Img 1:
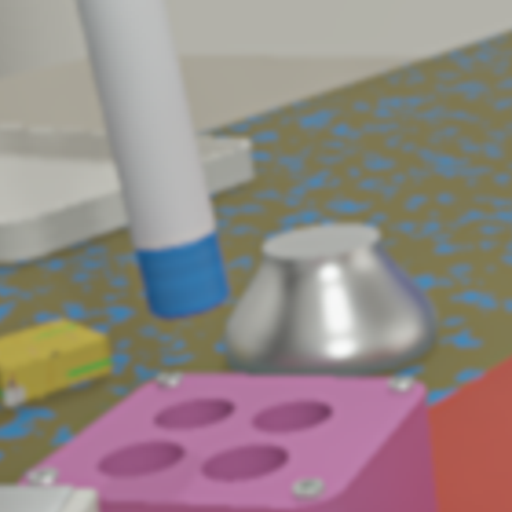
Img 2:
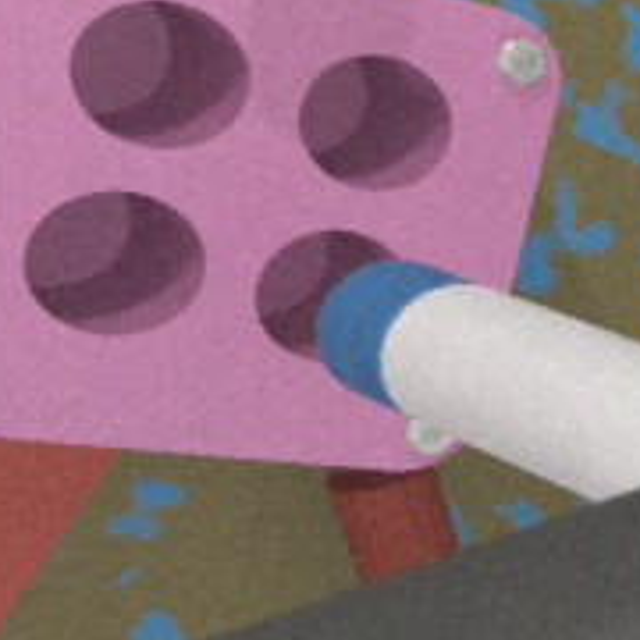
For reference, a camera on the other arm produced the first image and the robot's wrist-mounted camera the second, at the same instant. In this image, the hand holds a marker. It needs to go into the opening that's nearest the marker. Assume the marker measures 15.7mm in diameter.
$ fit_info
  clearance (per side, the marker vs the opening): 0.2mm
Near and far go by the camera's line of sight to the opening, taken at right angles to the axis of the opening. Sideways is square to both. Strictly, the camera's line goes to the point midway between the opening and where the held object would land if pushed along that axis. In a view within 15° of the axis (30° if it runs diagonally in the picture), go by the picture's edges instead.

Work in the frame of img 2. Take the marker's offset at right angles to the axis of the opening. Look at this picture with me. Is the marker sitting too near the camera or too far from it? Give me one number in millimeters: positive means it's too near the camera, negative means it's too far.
+2.8 mm
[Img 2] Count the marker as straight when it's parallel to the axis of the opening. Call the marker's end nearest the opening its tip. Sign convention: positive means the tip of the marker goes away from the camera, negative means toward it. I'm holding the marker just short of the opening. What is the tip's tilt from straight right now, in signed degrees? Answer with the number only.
-5
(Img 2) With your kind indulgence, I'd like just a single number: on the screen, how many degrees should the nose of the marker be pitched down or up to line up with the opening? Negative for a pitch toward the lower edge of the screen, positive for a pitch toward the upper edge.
+3°
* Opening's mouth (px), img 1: (194, 413)
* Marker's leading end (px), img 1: (190, 306)
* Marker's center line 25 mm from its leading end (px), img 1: (162, 184)
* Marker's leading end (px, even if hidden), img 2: (390, 327)
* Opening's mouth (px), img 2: (335, 296)
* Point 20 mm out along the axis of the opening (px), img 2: (404, 333)
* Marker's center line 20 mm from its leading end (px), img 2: (488, 367)
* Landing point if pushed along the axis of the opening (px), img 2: (311, 285)
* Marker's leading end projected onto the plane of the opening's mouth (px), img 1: (204, 415)
